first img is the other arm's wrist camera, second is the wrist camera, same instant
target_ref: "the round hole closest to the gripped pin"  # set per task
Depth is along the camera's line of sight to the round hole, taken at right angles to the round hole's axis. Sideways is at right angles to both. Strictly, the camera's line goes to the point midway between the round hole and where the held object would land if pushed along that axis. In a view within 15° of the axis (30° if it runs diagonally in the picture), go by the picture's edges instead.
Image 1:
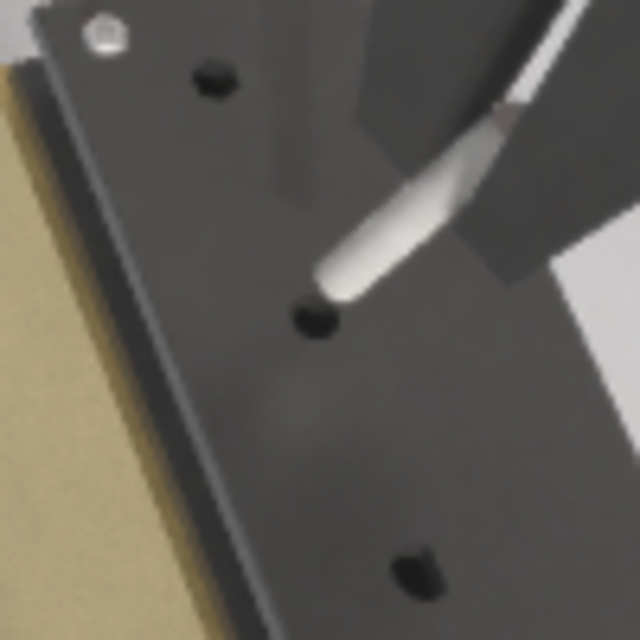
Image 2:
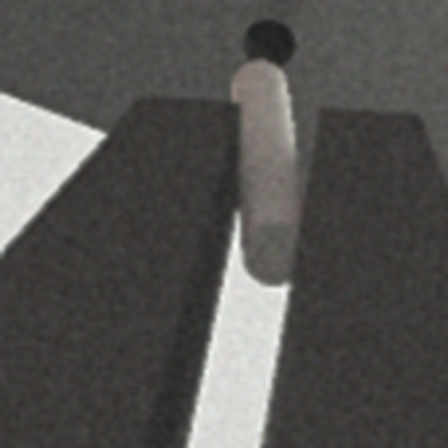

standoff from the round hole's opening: 8.3 mm
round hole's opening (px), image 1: (315, 316)
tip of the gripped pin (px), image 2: (259, 86)
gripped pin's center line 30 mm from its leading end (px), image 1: (498, 139)
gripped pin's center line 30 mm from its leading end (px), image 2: (273, 234)
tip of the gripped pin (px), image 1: (338, 278)

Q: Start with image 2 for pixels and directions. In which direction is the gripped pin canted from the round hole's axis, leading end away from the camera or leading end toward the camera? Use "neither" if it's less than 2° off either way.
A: away
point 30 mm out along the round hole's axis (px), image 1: (401, 170)
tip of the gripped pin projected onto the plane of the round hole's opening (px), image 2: (269, 43)
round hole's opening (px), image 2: (269, 44)

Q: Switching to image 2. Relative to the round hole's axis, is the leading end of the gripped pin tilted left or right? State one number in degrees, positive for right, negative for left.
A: -6

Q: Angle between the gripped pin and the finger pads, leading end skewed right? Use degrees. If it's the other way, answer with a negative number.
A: -8
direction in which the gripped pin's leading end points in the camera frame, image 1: [-0.27, 0.43, 0.86]
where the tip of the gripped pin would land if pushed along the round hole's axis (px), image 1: (316, 316)
